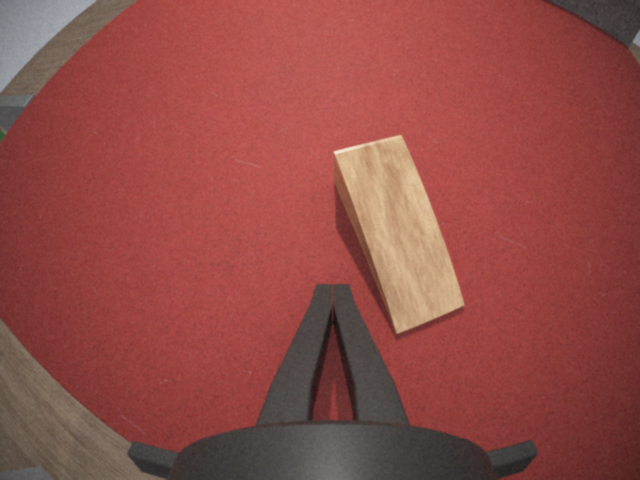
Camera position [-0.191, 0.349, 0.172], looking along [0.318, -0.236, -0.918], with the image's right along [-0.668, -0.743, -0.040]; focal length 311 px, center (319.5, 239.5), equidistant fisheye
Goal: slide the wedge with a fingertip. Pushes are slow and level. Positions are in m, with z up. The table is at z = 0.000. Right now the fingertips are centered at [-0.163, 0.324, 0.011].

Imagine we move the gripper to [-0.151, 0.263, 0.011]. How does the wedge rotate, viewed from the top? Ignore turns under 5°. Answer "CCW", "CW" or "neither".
CCW
